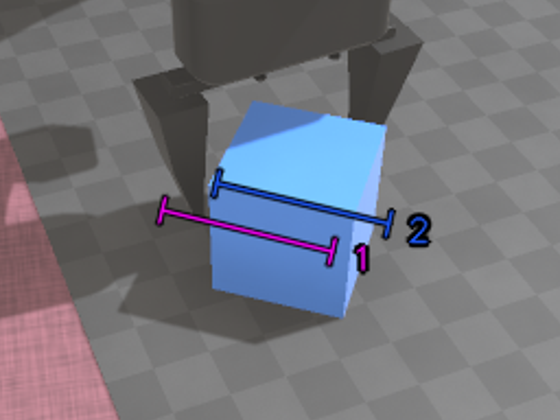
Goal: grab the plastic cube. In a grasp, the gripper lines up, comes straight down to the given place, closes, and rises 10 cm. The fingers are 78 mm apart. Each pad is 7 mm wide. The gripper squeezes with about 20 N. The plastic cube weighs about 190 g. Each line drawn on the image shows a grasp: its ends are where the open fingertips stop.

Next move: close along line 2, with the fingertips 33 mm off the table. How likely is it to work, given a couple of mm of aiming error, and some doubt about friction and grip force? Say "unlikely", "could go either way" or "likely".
likely
